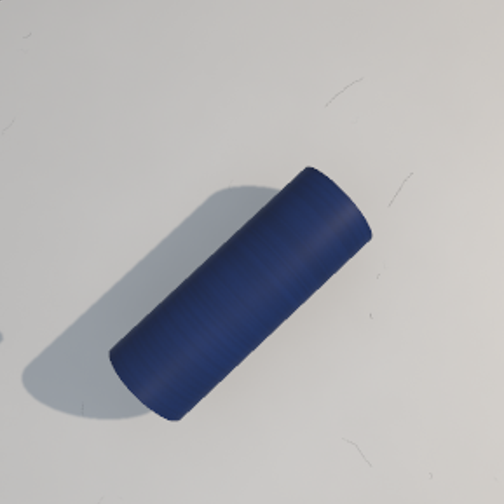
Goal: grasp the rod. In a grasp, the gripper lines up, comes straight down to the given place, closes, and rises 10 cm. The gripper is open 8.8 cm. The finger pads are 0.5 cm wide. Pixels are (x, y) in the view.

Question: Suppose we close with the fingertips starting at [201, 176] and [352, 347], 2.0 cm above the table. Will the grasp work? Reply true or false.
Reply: true
